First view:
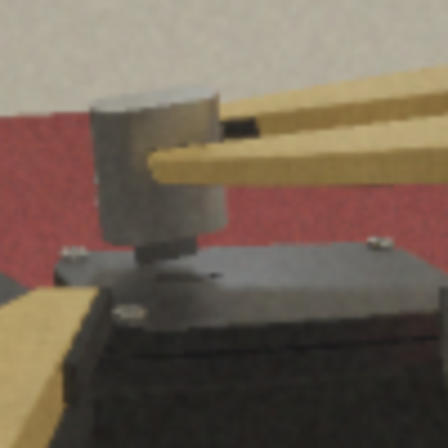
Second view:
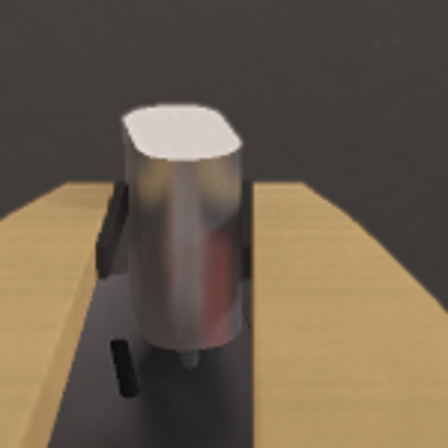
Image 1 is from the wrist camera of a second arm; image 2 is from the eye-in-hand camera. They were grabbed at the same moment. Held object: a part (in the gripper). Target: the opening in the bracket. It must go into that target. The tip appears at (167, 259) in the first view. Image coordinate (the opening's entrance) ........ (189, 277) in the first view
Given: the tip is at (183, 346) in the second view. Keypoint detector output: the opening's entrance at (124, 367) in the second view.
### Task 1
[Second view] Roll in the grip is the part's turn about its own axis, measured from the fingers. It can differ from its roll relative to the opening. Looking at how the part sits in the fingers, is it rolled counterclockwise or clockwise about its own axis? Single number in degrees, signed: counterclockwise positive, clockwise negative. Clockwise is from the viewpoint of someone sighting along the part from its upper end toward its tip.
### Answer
13
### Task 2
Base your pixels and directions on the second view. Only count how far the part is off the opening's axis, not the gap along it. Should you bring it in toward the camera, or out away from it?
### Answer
In toward the camera
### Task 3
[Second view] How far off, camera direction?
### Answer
3 mm too far from the camera.
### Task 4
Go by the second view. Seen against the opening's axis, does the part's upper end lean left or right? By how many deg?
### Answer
left, 1 degree
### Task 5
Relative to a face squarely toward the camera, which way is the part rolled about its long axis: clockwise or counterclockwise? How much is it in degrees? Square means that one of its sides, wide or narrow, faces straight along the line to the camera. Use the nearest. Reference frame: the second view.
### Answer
counterclockwise, 10 degrees
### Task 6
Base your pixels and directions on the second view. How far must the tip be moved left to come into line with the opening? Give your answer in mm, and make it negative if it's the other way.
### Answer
9
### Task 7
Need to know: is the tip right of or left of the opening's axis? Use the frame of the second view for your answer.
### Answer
right
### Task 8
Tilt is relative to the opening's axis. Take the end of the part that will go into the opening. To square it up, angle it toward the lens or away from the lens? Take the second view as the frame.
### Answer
Away from the lens
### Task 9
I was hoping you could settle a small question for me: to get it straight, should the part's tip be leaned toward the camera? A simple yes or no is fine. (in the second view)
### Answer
No
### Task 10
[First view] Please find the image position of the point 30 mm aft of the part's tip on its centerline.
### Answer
(154, 114)
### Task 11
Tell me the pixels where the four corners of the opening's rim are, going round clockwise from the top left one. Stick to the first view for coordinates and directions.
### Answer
(153, 276), (219, 273), (224, 277), (157, 280)
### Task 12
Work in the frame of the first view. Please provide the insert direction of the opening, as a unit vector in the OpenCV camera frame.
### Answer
[-0.09, 0.98, 0.19]
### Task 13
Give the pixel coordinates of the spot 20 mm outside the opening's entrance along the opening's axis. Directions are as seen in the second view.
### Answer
(122, 247)
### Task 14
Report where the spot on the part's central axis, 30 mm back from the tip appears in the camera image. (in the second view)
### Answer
(180, 152)
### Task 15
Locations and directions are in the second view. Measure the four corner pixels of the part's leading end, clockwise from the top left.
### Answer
(169, 328), (182, 327), (198, 366), (184, 368)
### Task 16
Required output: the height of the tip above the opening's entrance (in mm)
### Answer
1 mm
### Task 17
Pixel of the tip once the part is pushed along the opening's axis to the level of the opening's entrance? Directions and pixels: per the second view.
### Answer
(183, 353)
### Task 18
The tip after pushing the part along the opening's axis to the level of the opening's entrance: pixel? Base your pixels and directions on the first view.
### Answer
(166, 264)
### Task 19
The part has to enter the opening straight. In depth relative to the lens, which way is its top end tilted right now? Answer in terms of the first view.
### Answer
Toward the lens
